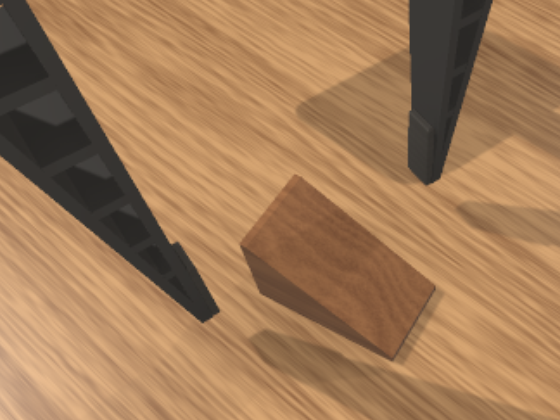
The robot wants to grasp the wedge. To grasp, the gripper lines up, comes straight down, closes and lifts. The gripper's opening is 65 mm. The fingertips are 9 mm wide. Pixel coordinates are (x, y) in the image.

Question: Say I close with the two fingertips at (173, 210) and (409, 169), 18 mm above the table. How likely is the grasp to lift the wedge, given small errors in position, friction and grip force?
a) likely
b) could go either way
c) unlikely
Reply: c
